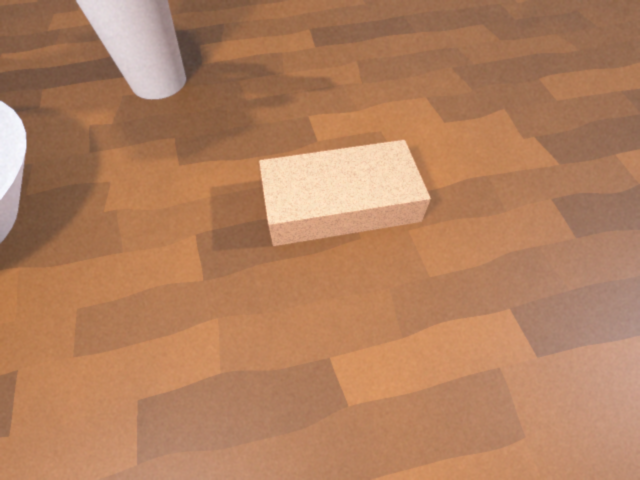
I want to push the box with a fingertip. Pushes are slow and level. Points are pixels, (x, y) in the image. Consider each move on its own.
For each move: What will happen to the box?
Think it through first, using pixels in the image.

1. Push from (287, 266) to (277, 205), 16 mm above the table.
Center of mass: (341, 191)
Looking along the push, its line passes 41 mm left of the center of mass.
Pushing on the left turns it clockwise.
Answer: It slides, and turns clockwise by about 20° (seen from above).

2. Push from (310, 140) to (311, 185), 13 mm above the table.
Center of mass: (341, 191)
Looking along the push, its line passes 18 mm right of the center of mass.
Pushing on the right turns it counterclockwise.
Answer: It slides, and turns counterclockwise by about 25° (seen from above).

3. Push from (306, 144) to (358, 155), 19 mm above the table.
Center of mass: (341, 191)
Looking along the push, its line passes 25 mm left of the center of mass.
Pushing on the left turns it clockwise.
Answer: It slides, and turns clockwise by about 15° (seen from above).

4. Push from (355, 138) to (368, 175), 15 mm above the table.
Center of mass: (341, 191)
Looking along the push, its line passes 19 mm left of the center of mass.
Pushing on the left turns it clockwise.
Answer: It slides, and turns clockwise by about 25° (seen from above).

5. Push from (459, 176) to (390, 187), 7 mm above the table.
Center of mass: (341, 191)
The line of the push goes through the center of mass.
That leaves almost no lever to turn it.
Answer: It slides along with almost no turn.

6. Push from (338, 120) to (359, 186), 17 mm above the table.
Center of mass: (341, 191)
Looking along the push, its line passes 11 mm left of the center of mass.
Pushing on the left turns it clockwise.
Answer: It slides, and turns clockwise by about 25° (seen from above).
